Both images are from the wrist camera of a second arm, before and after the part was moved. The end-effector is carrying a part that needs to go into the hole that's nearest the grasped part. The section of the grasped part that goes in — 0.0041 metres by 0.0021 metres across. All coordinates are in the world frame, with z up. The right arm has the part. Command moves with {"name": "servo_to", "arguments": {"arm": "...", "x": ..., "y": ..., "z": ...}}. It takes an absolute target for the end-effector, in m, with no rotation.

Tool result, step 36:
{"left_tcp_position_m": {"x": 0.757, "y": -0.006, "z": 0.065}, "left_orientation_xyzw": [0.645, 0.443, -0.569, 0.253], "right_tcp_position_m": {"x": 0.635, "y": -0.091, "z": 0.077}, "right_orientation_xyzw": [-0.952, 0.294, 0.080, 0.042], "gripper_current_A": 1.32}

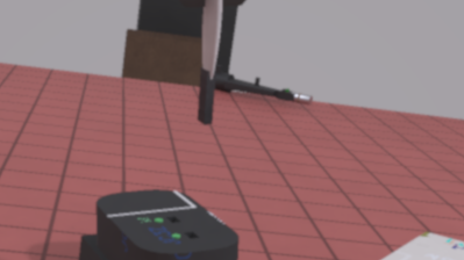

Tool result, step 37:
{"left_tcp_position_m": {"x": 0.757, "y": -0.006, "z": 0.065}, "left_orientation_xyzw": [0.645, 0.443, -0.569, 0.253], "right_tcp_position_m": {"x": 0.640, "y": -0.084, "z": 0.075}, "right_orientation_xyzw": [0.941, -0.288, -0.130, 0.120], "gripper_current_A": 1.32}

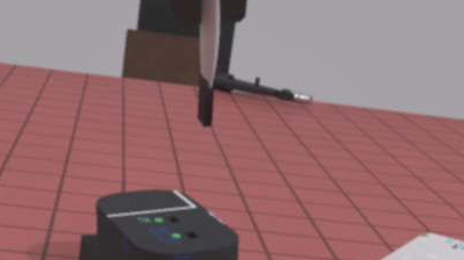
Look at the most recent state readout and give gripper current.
1.32 A
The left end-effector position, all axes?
{"x": 0.757, "y": -0.006, "z": 0.065}
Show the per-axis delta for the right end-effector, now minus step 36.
{"x": 0.005, "y": 0.007, "z": -0.002}
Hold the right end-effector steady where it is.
{"name": "servo_to", "arguments": {"arm": "right", "x": 0.640, "y": -0.084, "z": 0.075}}
